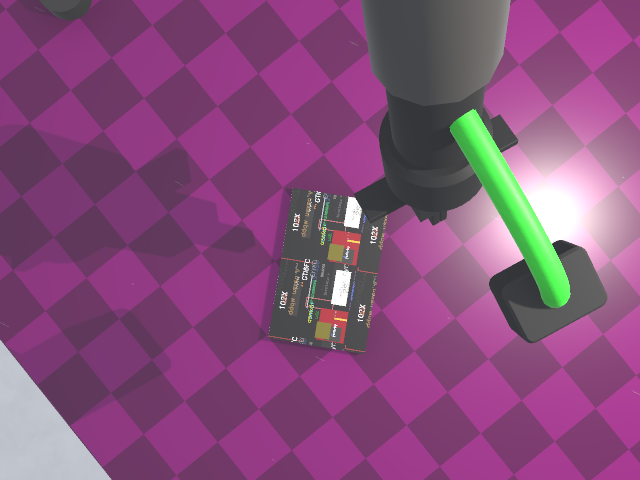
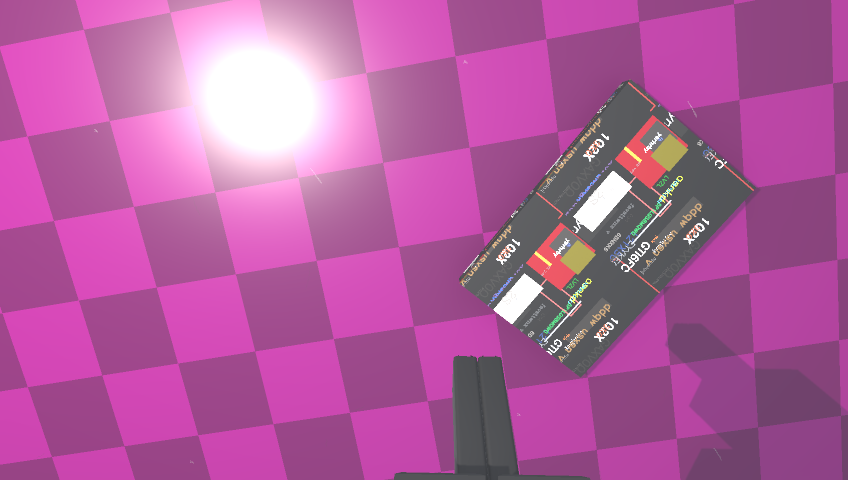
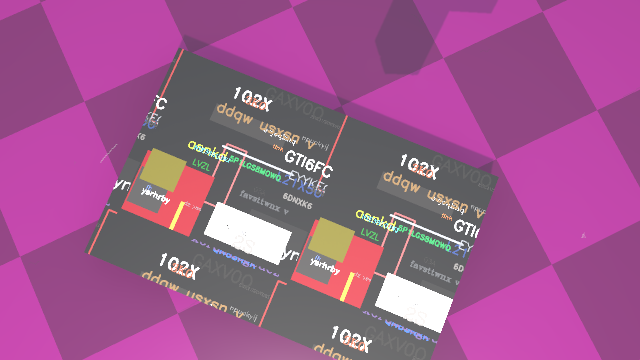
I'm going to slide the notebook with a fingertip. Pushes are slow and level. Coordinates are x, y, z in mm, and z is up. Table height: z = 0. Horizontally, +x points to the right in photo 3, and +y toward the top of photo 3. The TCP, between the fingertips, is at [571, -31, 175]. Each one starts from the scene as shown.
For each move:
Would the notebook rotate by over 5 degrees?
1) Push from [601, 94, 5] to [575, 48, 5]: Yes.
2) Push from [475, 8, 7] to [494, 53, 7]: Yes.
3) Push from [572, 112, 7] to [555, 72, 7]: No.
